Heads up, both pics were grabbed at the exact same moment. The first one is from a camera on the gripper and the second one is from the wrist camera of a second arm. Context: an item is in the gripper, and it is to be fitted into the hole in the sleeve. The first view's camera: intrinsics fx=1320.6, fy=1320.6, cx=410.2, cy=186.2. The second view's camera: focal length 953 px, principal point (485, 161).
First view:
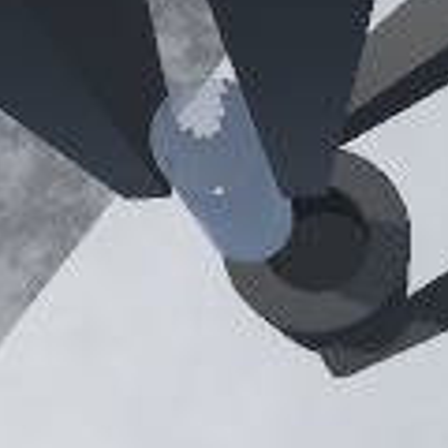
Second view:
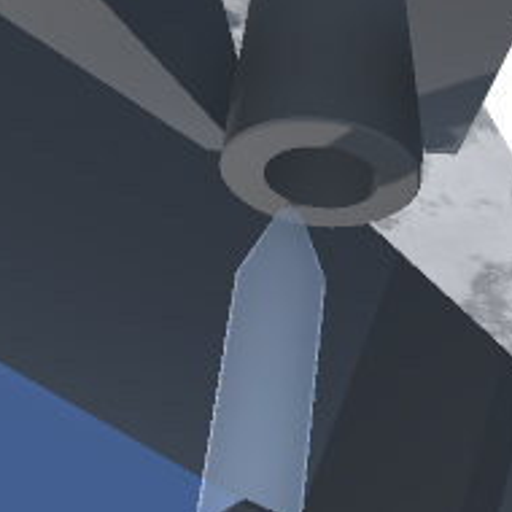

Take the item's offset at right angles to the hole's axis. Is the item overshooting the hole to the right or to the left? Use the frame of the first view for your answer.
left
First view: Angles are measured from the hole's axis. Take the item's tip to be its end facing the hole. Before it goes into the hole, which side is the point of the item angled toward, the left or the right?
It's angled toward the left.
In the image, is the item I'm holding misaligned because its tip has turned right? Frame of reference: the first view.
No
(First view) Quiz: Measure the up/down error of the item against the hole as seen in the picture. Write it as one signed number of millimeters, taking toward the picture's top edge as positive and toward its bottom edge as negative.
+0.7 mm
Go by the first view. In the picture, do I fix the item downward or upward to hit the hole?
Fix it downward in the picture.
